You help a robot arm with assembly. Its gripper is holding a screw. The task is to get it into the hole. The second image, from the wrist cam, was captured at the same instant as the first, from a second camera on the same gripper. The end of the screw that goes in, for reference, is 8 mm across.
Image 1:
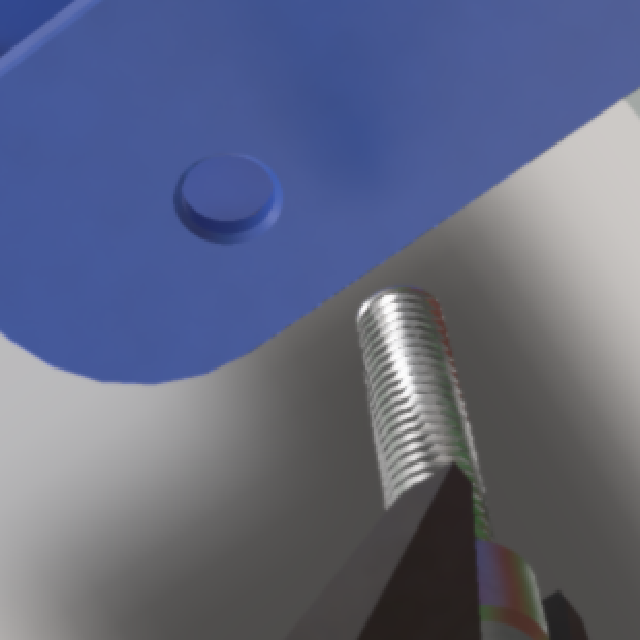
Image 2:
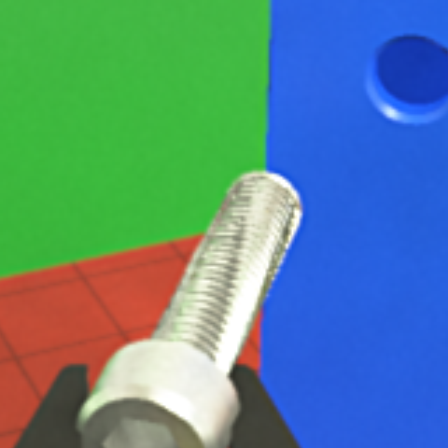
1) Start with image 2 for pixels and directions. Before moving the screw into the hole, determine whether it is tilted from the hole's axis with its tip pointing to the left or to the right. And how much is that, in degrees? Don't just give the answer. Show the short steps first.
Tip at (264, 204)
30 mm back along its center line: (184, 369)
If it were straight, that would be at (192, 370)
The difference has a component of 7.8 px to the left
At about 11.39 px/mm, that's 7.8 / 11.39 = 0.7 mm
Its rear end leans asin(0.7 / 30) = 1° that way, so its tip points to the right
Final answer: Right, 1°
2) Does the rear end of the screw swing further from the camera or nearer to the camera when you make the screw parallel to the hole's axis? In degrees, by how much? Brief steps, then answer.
If it were straight, the screw would be seen about 32° from end-on
It's seen about 32° from end-on
Its rear end leans 32 - 32 = 0°
Final answer: 0°
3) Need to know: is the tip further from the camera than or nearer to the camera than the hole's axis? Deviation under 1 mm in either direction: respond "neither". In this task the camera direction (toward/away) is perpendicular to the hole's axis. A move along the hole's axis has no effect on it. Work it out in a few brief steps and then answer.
Image 2: tip at (264, 204), hole at (412, 80)
Image 1: tip at (399, 318), hole at (228, 199)
Let g be the gap along the axis, d the offset away from image 2's camera, and s the offset to the right in image 2
s ≈ -9.6 mm
In image 2 it looks 16.4 mm out along the axis: 0.44 g + 0.89 d + 0.05 s = 16.4
In image 1 it looks 11.4 mm out along the axis: 0.53 g - 0.31 d - 0.79 s = 11.4
Solving: g = 14.2 mm, d = 12.0 mm
Final answer: Further
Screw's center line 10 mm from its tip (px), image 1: (413, 389)
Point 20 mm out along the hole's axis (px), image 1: (235, 325)
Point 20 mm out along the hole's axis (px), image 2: (382, 170)
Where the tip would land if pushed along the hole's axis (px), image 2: (292, 141)
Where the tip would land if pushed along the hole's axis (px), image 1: (384, 232)
